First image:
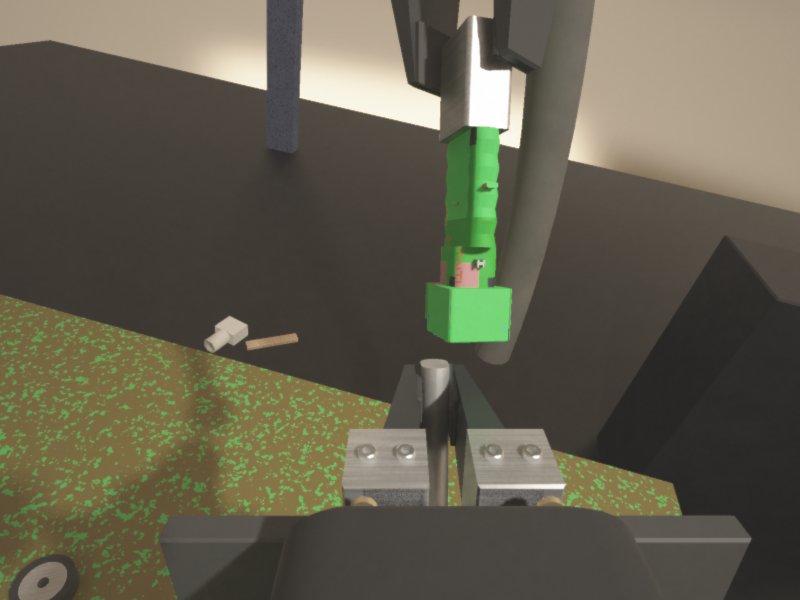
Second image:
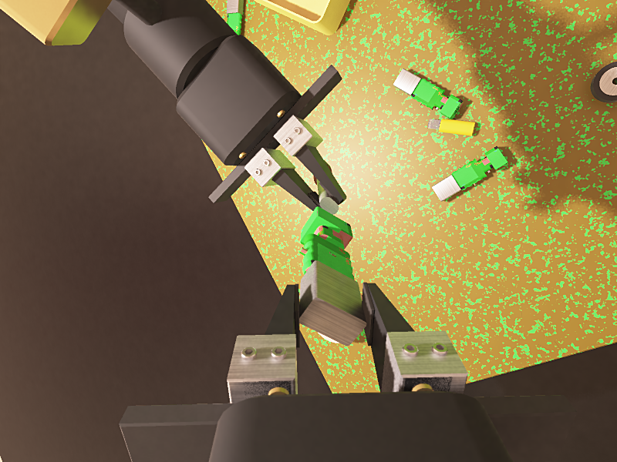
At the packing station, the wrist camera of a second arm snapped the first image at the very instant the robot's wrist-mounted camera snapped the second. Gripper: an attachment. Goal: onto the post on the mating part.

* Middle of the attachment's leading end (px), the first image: (464, 334)
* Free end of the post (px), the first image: (434, 363)
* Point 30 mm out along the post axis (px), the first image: (435, 262)
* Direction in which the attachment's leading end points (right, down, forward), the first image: [-0.02, 0.99, 0.11]
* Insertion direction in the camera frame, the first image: [0.00, 1.00, 0.08]
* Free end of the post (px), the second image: (329, 205)
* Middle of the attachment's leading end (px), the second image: (325, 228)
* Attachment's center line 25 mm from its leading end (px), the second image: (327, 247)
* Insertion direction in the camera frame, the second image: [-0.02, -0.42, 0.91]
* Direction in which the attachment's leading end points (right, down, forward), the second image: [0.01, -0.42, 0.91]
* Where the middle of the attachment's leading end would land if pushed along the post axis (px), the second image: (324, 223)
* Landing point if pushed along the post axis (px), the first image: (464, 359)
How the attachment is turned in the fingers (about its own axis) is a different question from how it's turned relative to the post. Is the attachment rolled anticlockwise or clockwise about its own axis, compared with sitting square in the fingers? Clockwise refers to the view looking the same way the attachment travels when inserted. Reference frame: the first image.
Clockwise
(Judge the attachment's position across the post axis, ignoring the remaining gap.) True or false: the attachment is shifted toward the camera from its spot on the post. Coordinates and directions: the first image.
False
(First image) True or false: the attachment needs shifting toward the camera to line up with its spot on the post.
True
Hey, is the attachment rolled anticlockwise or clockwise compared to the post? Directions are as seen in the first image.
Anticlockwise
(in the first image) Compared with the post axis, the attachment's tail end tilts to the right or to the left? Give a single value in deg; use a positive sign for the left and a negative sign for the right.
-1
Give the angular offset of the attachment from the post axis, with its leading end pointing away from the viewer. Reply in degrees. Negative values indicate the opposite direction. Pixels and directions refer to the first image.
1
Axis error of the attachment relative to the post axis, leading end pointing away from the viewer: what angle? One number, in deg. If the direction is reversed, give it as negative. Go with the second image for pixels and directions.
1
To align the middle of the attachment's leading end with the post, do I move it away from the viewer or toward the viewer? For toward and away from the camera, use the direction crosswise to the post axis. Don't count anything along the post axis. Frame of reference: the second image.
Toward
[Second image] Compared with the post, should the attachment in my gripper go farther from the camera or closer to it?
It should go closer to the camera.
